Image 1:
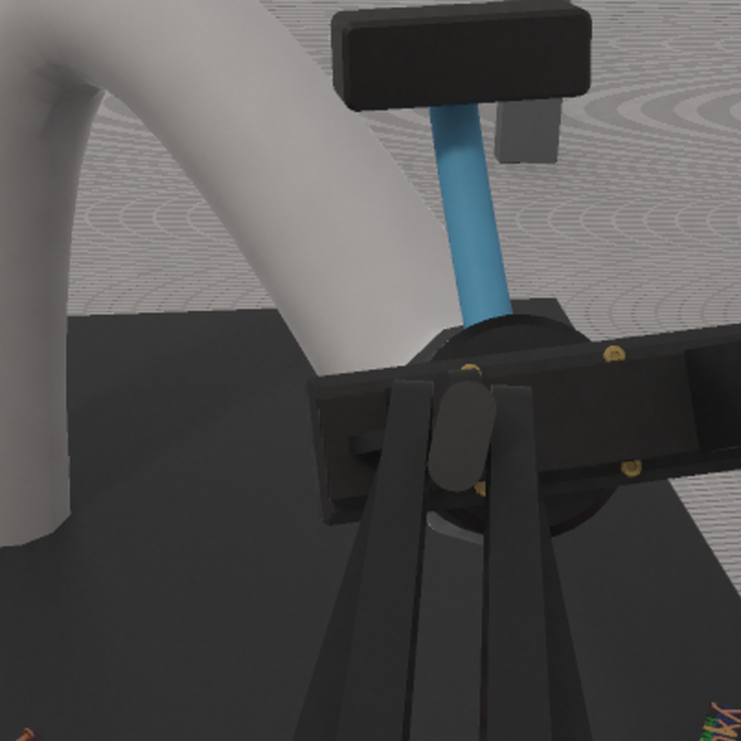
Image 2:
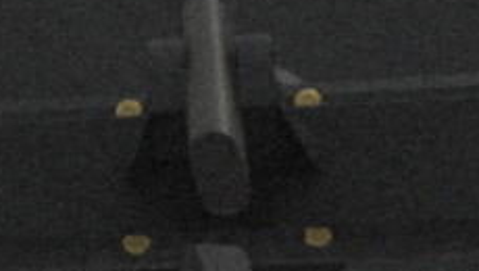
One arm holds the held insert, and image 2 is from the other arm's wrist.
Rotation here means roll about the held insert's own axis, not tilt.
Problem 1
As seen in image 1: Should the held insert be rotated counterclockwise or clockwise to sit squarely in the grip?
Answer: counterclockwise

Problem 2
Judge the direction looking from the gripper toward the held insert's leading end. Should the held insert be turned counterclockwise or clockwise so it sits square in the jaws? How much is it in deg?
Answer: 10° counterclockwise
